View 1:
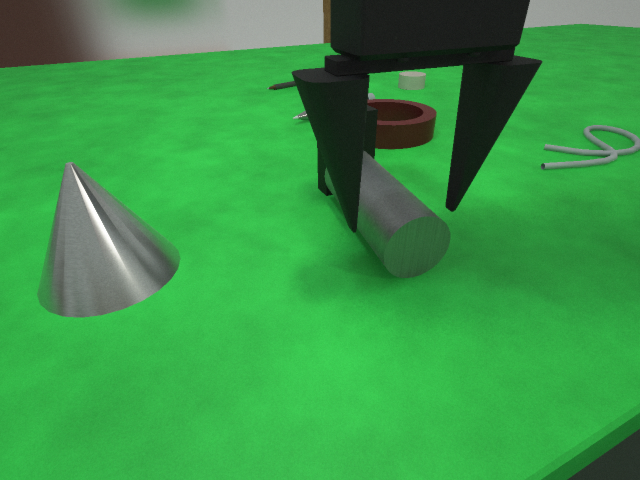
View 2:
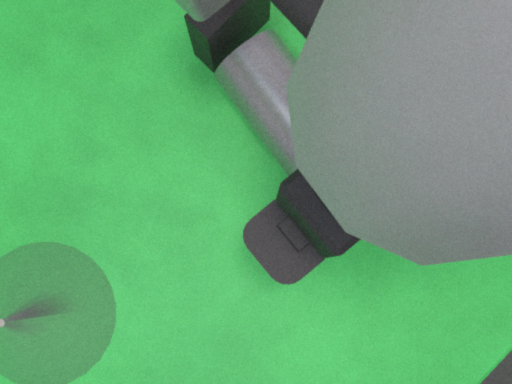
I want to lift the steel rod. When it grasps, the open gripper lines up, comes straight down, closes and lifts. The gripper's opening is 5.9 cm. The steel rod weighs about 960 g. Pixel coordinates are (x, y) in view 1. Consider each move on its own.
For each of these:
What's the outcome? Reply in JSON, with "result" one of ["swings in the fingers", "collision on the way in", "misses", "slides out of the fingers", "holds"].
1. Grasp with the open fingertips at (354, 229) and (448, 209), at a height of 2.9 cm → {"result": "slides out of the fingers"}
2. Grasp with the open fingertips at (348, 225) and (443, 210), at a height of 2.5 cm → {"result": "slides out of the fingers"}
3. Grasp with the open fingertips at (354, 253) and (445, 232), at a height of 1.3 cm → {"result": "swings in the fingers"}
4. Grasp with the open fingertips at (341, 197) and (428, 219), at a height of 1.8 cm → {"result": "collision on the way in"}
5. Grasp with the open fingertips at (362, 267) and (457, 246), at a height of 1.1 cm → {"result": "swings in the fingers"}
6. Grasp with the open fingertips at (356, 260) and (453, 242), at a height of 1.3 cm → {"result": "swings in the fingers"}
